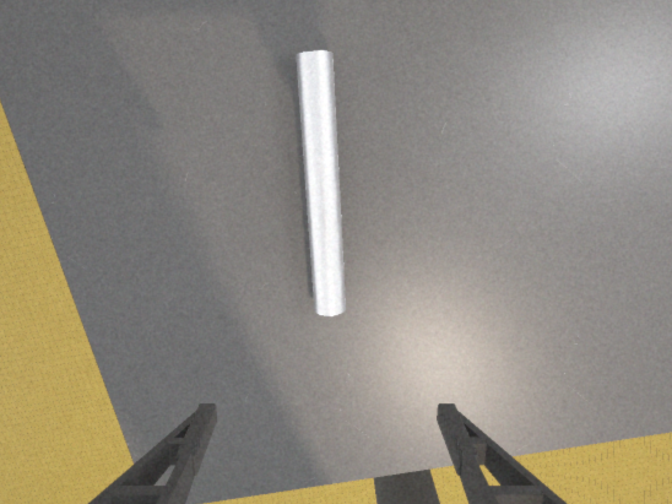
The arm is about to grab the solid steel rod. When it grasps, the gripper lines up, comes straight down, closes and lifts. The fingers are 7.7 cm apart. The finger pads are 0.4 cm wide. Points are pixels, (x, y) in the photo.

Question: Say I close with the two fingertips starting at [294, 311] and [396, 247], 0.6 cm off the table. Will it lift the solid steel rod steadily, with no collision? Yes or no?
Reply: No
